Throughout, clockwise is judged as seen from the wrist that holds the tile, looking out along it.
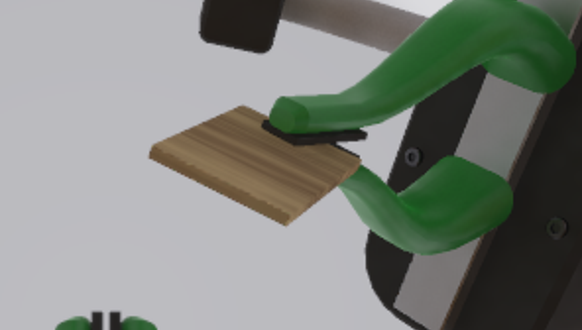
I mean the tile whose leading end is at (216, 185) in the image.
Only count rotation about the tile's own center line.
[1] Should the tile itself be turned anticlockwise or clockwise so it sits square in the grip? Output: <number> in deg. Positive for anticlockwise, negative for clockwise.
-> -5.5

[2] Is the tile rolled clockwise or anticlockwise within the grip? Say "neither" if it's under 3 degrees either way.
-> Anticlockwise
